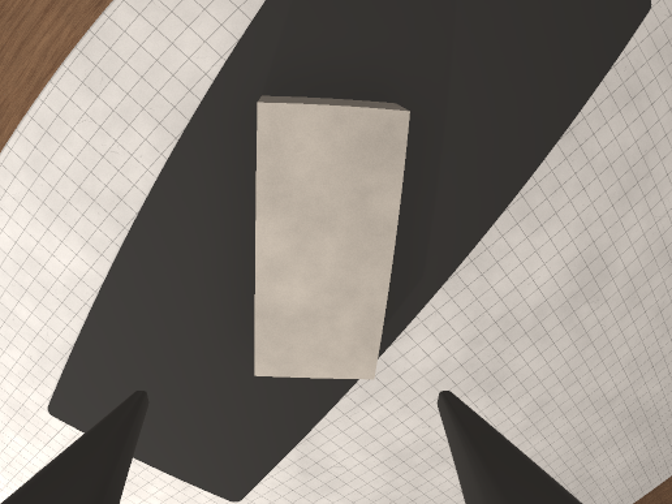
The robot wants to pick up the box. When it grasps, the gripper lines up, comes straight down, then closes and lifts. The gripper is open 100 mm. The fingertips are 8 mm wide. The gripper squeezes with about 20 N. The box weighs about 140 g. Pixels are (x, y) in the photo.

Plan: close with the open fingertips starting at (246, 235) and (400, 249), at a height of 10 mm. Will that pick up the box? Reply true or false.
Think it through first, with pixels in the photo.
Way in: clear.
The fingers overlap it by 28 mm from their tips.
Width at the pads: 81 mm
Once gripped, the pads press on it head-on.
Weight: about 140 g
Center of mass: (322, 245), 2 mm horizontally from the middle of where it's gripped
The pads can hold that.
Answer: true
